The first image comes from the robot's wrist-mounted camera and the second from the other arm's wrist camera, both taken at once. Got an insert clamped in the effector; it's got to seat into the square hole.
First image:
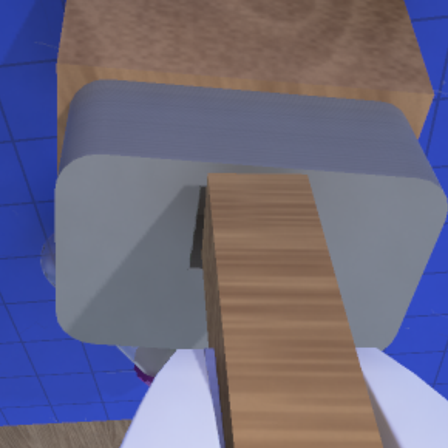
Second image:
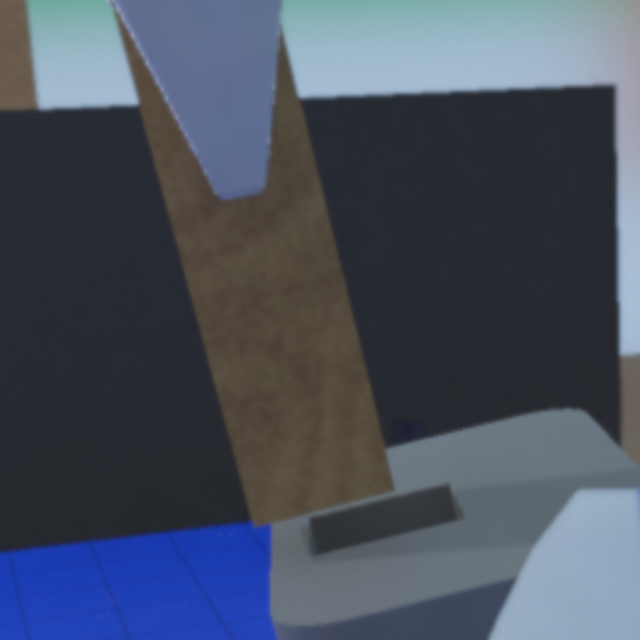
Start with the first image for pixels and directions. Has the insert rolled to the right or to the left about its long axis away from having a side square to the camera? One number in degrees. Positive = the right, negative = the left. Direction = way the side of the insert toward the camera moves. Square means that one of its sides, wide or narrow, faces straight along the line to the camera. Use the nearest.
14

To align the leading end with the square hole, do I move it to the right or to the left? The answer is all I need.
left

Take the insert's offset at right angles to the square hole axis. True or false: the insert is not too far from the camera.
True

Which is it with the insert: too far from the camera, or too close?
Too close to the camera, 7.8 mm.

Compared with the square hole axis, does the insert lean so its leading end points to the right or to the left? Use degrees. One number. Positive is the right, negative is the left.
0

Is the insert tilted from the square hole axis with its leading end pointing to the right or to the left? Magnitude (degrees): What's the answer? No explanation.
0°
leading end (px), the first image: (252, 216)
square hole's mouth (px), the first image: (243, 233)
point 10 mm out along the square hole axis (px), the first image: (247, 260)
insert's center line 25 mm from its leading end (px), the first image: (264, 292)
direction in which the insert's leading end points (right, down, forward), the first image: [0.00, -0.71, 0.71]
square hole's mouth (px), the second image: (383, 517)
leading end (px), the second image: (318, 493)
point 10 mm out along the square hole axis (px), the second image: (367, 450)
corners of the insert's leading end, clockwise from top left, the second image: (246, 495), (377, 461), (395, 490), (254, 528)
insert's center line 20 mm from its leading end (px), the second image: (283, 356)
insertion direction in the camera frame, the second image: [0.22, 0.93, 0.28]
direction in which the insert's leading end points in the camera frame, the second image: [0.22, 0.93, 0.28]
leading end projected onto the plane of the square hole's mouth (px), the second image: (328, 531)
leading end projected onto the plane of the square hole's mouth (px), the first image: (249, 201)
